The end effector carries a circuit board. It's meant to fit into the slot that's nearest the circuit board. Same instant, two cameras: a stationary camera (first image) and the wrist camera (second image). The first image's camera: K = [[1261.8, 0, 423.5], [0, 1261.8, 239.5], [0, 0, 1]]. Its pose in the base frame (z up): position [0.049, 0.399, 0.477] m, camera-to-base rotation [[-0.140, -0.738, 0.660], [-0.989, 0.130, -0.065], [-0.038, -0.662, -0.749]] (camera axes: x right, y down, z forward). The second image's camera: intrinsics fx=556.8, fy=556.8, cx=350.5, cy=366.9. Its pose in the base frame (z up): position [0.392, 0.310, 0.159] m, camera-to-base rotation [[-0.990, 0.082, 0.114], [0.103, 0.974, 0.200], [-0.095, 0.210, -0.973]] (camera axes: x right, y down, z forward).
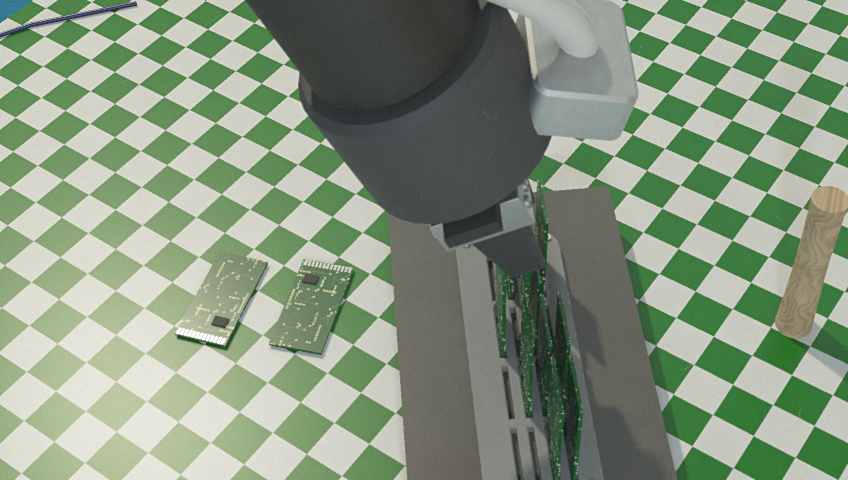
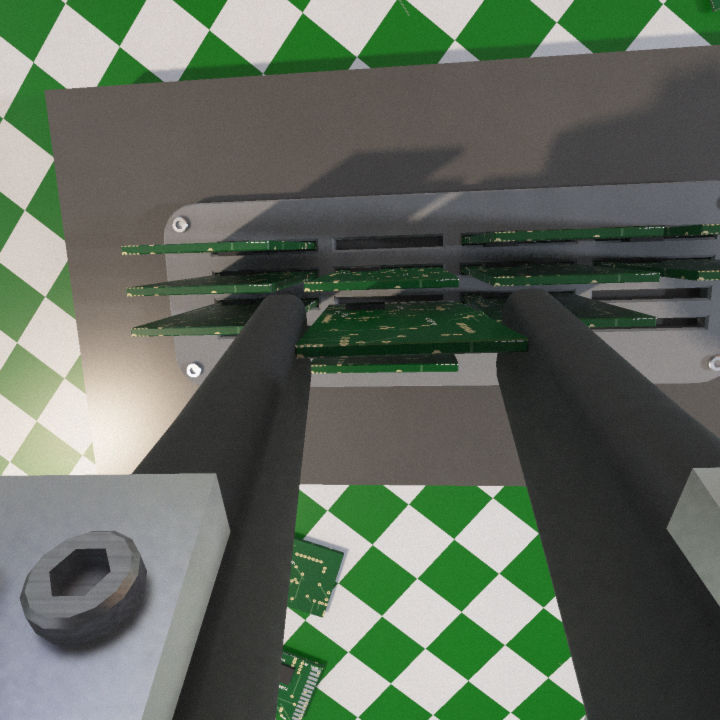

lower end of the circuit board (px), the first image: [521, 294]
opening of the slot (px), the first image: [516, 331]
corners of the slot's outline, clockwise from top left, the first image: [509, 307], [515, 306], [523, 355], [517, 355]
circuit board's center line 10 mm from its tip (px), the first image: [522, 281]
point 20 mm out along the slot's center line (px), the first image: [517, 304]
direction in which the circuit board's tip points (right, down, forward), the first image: [0.02, 0.62, 0.79]
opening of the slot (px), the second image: [389, 300]
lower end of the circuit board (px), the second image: [392, 305]
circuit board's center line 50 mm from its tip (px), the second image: [407, 340]
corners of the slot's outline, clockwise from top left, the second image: [336, 297], [442, 294], [442, 304], [336, 307]
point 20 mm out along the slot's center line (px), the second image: [386, 309]
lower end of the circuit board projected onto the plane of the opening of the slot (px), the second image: [394, 294]
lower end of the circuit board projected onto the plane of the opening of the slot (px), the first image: [520, 333]

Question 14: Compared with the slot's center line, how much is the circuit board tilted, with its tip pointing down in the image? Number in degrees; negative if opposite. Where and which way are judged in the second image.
1

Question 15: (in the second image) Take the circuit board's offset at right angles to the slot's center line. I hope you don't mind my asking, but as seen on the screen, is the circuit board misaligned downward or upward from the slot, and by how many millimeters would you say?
Upward, 1.6 mm

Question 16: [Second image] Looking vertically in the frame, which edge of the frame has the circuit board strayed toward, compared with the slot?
The top edge

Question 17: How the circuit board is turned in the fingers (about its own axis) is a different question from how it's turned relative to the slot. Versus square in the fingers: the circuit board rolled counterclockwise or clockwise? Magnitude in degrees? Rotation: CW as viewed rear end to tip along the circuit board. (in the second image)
counterclockwise, 1°

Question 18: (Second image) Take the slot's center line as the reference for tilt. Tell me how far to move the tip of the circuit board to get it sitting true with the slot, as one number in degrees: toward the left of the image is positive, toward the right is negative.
-3°
